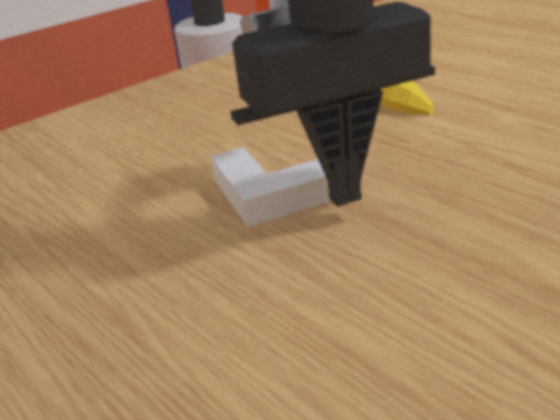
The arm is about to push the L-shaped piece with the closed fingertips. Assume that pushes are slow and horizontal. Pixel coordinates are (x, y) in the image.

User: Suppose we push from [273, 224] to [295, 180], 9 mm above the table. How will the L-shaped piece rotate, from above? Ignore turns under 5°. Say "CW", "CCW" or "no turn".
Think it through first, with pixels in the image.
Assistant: In the image, it goes mostly up.
The center of mass is at [267, 184].
The push's line passes right of the center of mass.
Pushing up, right of the center of mass, turns it counterclockwise.
Answer: CCW
